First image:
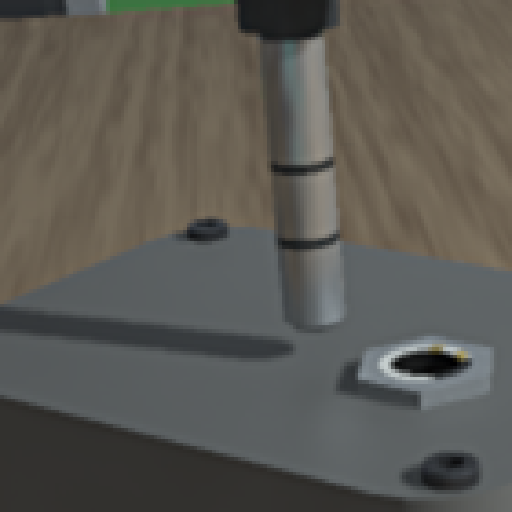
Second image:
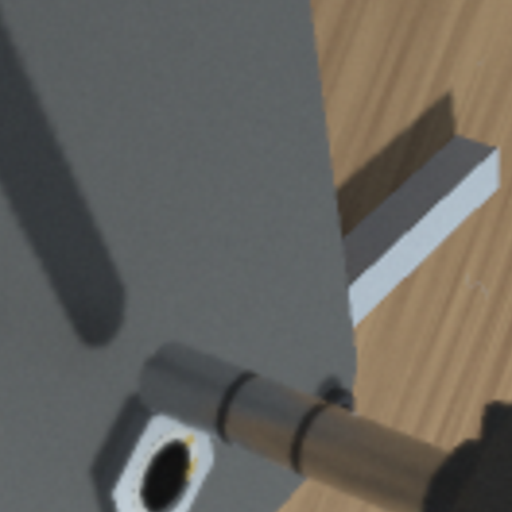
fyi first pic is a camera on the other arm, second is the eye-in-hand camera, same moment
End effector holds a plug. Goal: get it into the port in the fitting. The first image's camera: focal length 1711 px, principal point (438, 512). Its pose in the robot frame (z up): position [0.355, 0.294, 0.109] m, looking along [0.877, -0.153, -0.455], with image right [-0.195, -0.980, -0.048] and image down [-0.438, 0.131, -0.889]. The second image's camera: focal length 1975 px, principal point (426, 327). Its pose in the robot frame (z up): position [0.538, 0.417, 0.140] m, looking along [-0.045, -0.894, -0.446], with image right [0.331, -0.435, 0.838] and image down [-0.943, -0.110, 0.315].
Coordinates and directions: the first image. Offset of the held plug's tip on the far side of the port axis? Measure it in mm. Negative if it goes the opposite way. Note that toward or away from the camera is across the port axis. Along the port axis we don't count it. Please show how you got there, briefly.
The first image: leading end at (315, 324), port at (425, 363)
The second image: leading end at (155, 372), port at (165, 475)
Let g be the gap along the axis, d the offset away from the first image's camera, and s the offset to the right in the first image
s ≈ -10.7 mm
In the first image it looks 4.5 mm out along the axis: 0.93 g + 0.38 d + 0.01 s = 4.5
In the second image it looks -7.7 mm across the axis (down is positive): -1.0 d - 0.05 s = -7.7
Solving: g = 1.6 mm, d = 8.2 mm
Answer: 8.2
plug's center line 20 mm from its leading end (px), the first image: (298, 130)
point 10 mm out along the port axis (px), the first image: (420, 266)
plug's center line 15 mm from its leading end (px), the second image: (298, 431)
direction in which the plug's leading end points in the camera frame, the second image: [-0.84, -0.31, 0.45]
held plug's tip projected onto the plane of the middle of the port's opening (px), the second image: (140, 366)
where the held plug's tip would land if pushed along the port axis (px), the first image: (316, 340)
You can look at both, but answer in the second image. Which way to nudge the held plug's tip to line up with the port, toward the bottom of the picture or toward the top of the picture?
down
